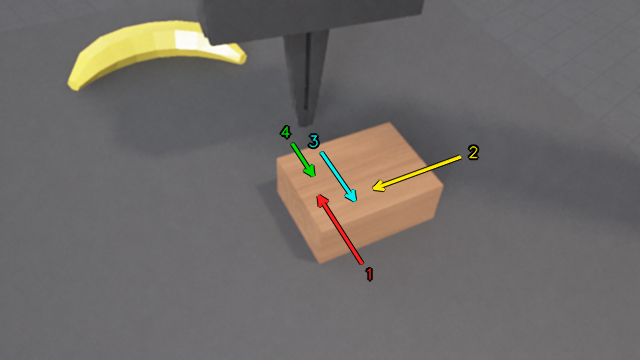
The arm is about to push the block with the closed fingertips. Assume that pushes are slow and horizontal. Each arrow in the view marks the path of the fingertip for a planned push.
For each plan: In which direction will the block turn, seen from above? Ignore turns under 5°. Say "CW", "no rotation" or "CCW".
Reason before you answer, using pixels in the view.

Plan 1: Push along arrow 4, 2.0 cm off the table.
Center of mass: (356, 188)
Path: (292, 144) to (312, 174)
Looking along the push, its line passes 2.2 cm right of the center of mass.
Pushing on the right turns it counterclockwise.
Answer: CCW
